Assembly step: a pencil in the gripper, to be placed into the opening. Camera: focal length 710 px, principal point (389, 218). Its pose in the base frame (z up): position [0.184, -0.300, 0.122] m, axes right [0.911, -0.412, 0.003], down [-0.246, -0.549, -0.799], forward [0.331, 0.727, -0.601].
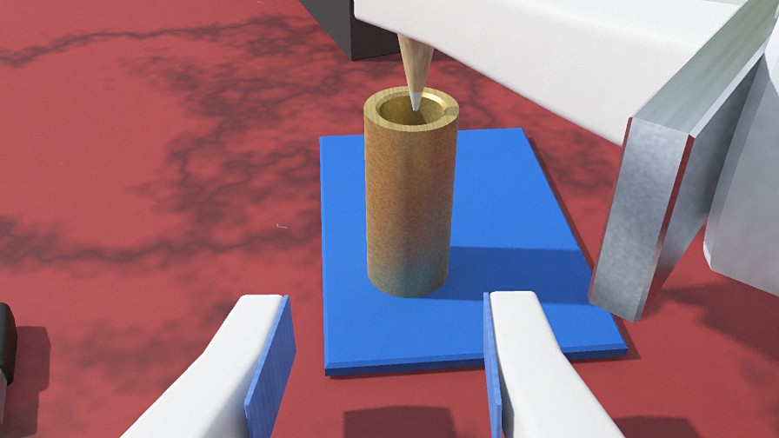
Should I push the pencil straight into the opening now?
Yes. It's lined up and straight, so push it straight in.
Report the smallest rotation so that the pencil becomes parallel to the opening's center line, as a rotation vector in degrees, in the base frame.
[0, 0, 0]
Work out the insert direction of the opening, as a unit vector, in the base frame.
[0.00, 0.00, -1.00]
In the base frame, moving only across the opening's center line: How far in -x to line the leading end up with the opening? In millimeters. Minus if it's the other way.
0.3
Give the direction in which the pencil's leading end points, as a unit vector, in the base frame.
[0.00, 0.00, -1.00]
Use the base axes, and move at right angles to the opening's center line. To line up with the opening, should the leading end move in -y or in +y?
+y
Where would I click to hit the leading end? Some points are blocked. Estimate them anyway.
(415, 109)
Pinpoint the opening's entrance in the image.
(411, 107)
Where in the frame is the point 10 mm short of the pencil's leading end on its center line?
(416, 65)
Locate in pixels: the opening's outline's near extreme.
(411, 123)
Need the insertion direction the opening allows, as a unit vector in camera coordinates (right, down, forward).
[0.00, 0.80, 0.60]
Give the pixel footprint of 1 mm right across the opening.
4.7
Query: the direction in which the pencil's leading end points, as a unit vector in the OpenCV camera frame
[0.00, 0.80, 0.60]
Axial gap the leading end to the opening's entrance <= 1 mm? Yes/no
Yes
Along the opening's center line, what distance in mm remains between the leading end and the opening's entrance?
0.2 mm
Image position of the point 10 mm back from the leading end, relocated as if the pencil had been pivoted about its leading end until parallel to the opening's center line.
(416, 65)
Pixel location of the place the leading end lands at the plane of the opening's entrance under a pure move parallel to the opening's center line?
(415, 110)
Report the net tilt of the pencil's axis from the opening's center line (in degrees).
0.2
